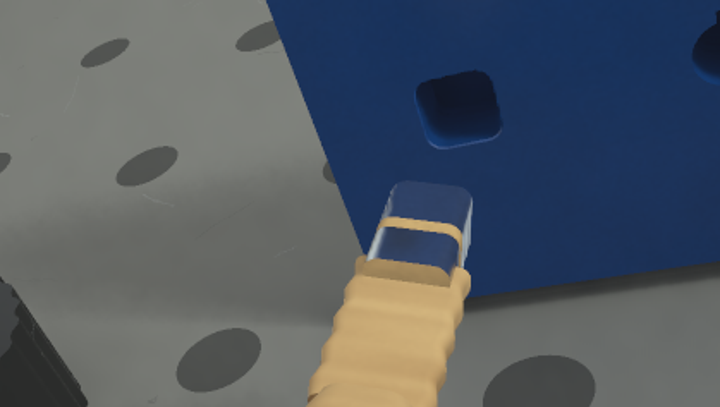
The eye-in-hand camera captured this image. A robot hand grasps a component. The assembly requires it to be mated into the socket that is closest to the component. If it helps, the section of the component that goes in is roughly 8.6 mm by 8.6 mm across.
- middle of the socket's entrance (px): (458, 111)
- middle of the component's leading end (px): (432, 215)
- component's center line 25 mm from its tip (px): (377, 382)
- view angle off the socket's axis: 31°
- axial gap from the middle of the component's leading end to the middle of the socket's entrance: 25.3 mm
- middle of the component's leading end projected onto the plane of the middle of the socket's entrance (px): (454, 92)

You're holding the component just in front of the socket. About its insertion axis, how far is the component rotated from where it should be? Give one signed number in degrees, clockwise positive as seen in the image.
+17°

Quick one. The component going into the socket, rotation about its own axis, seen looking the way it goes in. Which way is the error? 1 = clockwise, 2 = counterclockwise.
1

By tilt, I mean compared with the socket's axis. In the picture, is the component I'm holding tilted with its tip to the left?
No

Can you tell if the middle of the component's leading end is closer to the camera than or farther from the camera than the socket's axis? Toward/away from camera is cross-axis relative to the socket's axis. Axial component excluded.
closer

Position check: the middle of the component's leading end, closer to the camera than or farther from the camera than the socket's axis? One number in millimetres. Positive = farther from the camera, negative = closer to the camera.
-2.5

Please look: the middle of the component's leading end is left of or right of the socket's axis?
left

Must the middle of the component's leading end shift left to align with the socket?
no

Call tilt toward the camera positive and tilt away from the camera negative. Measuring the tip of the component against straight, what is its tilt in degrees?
+2°

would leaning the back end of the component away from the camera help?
no
